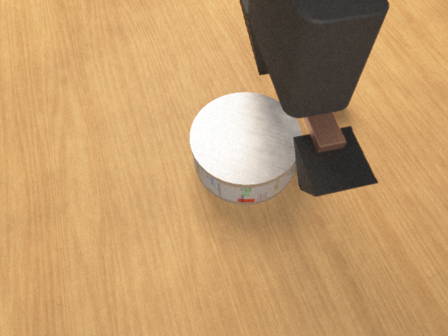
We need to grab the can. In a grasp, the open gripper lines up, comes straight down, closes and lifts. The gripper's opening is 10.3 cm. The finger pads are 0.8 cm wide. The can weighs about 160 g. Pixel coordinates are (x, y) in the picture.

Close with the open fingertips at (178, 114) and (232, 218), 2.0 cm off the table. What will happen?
It slips out as the fingers close.
